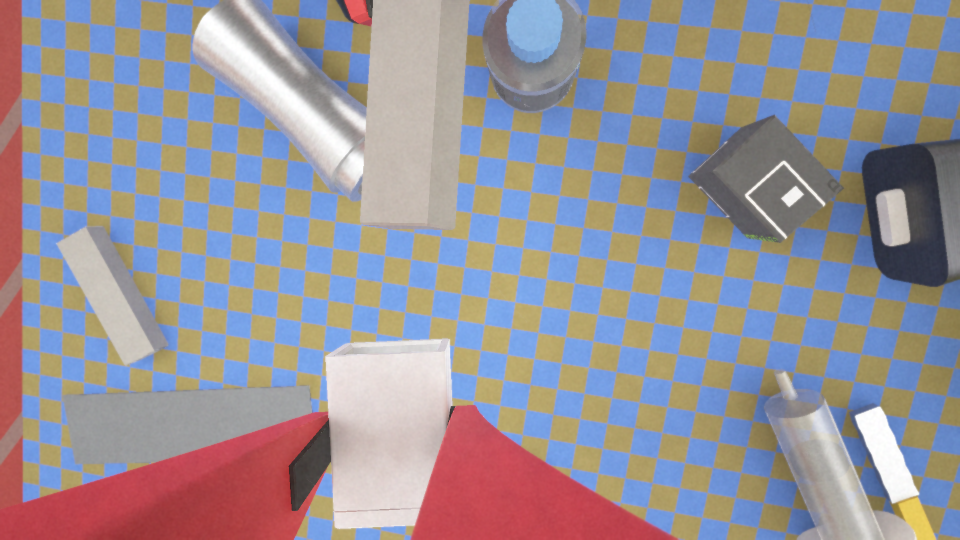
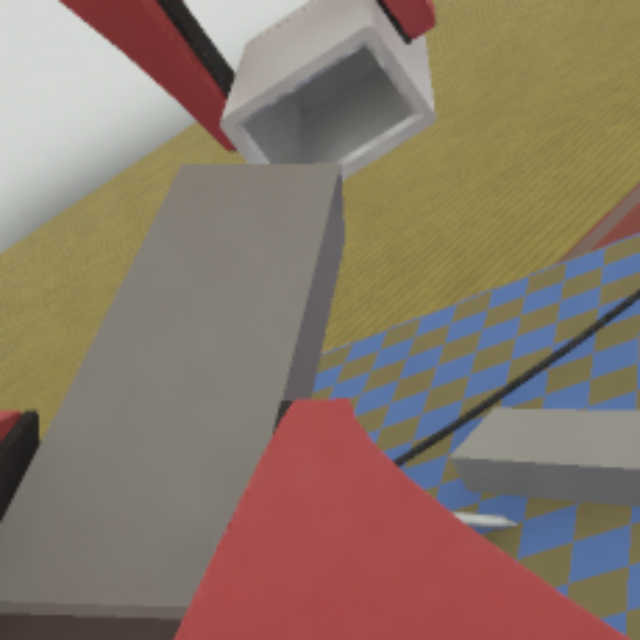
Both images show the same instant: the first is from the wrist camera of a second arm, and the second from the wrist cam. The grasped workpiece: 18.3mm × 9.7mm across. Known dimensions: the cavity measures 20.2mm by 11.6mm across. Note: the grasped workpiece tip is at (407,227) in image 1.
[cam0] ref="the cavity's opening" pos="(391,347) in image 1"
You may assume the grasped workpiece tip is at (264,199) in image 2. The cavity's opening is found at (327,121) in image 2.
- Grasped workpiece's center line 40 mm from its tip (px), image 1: (418,40)
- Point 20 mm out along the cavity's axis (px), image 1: (387,257)
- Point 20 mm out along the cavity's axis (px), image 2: (322,179)
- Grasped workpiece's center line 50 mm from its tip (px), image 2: (162,491)
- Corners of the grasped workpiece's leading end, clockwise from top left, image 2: (187,166), (337,165), (341,233), (194,233)
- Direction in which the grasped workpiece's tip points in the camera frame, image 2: [0.09, -0.34, 0.93]
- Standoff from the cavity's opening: 26 mm
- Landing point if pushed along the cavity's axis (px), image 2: (280,121)
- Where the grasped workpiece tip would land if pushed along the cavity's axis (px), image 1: (413,349)
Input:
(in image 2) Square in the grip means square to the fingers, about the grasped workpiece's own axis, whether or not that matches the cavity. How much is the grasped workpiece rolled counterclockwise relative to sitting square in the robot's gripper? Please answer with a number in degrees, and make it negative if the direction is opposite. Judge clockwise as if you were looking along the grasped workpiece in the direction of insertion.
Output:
0
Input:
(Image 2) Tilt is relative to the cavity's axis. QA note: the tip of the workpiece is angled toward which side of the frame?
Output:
Right
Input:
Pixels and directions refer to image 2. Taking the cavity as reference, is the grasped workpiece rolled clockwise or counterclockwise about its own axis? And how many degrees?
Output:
Clockwise, 31°
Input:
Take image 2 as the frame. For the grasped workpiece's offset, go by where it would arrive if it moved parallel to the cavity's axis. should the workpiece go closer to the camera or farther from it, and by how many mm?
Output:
closer to the camera, 1 mm
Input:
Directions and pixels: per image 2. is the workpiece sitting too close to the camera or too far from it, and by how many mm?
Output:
too far from the camera, 1 mm
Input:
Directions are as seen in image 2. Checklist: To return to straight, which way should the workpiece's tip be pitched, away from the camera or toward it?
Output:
The tip should be pitched 5° away from the camera.
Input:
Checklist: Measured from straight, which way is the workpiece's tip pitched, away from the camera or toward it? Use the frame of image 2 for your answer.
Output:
The tip is pitched 5° toward the camera.
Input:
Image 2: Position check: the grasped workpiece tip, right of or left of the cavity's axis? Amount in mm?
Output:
Left, 6 mm
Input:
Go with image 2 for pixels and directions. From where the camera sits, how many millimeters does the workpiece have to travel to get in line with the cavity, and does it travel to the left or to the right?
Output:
6 mm, to the right
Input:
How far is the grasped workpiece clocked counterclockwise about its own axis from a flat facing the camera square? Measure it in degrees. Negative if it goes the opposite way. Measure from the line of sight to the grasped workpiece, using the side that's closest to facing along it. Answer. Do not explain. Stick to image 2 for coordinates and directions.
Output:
22
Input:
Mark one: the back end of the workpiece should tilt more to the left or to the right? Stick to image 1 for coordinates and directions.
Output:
left
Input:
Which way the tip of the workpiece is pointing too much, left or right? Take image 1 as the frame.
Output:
It points too much to the left.
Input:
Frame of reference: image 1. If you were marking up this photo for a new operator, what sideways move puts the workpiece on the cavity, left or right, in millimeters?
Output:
Left, 5 mm
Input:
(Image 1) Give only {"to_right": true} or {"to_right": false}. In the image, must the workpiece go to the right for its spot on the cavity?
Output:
{"to_right": false}
